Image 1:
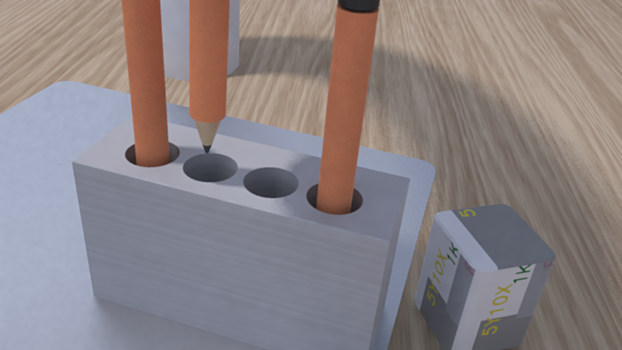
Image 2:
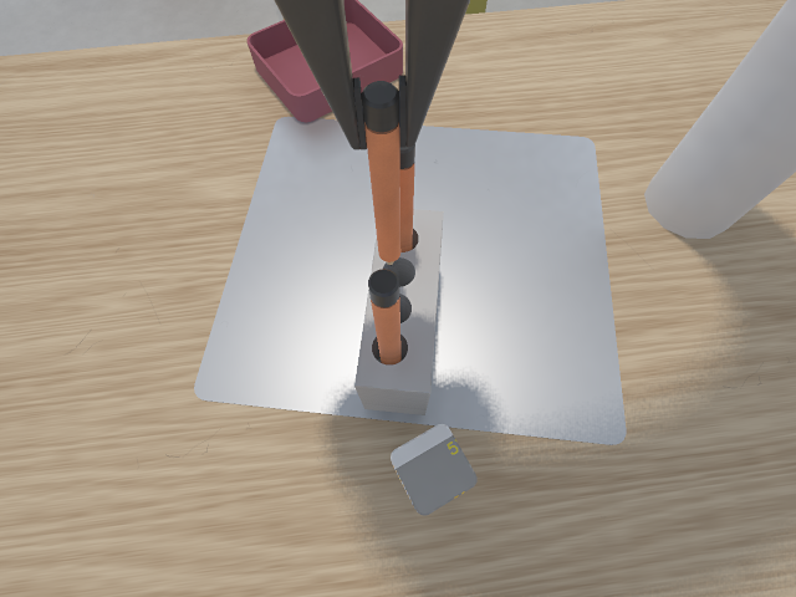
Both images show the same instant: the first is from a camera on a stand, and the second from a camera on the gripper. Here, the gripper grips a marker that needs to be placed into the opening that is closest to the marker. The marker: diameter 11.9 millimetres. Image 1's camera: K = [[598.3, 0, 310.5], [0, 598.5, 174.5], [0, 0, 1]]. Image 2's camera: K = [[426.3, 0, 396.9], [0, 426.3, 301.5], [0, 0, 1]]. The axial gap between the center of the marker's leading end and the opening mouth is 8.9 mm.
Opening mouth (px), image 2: [398, 272]
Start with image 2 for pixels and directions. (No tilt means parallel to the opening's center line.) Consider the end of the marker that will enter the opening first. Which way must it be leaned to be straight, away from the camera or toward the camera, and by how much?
Toward the camera, 2°
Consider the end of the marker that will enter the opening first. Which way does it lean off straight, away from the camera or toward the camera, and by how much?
Away from the camera, 2°
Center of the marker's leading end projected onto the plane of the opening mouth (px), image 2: [390, 272]
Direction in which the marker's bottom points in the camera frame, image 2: [0.01, 0.39, 0.92]
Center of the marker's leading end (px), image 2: [390, 265]
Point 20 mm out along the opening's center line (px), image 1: [209, 117]
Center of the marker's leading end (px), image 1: [207, 152]
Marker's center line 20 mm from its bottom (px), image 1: [207, 99]
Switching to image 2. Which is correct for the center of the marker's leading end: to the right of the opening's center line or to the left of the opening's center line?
Left
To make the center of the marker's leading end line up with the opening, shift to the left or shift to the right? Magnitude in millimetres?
5 mm right
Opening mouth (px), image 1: [210, 167]
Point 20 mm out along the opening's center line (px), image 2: [398, 254]
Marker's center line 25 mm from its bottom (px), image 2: [389, 242]
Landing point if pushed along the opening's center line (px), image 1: [207, 174]
